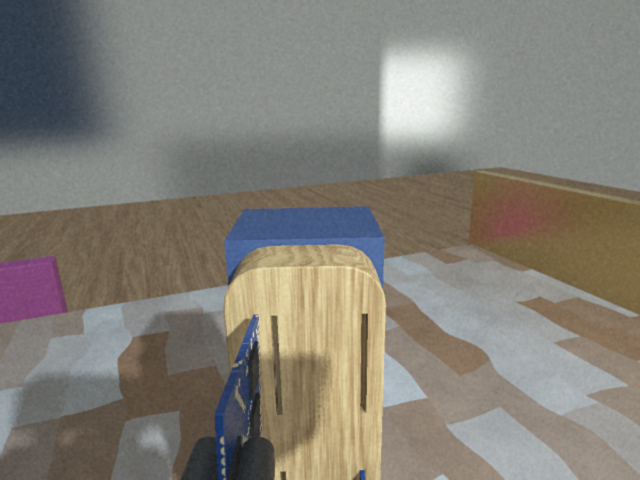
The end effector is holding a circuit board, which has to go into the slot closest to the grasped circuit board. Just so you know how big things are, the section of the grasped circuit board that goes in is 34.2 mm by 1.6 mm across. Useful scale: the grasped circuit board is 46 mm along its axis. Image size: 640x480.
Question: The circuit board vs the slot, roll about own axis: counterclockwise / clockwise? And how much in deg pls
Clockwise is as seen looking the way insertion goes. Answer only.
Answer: 1 deg clockwise

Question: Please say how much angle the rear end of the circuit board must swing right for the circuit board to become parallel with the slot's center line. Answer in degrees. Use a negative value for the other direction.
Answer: 1

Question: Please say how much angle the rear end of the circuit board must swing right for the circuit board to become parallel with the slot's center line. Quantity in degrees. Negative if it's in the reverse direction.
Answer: 1

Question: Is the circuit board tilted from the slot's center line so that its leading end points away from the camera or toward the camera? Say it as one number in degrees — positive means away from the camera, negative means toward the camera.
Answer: 8

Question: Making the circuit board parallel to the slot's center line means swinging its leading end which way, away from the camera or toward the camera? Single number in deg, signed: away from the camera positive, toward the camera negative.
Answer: -8

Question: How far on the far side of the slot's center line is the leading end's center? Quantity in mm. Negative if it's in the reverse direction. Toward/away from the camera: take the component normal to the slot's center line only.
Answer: -3

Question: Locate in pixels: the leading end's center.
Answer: (257, 373)

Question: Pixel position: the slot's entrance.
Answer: (276, 367)

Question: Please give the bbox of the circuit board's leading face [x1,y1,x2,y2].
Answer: [253, 314, 261, 428]

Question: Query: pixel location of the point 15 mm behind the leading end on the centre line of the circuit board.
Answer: (249, 403)

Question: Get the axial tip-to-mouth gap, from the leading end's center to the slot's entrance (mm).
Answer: 8

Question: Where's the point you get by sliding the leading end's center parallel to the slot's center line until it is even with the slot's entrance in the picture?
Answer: (261, 356)
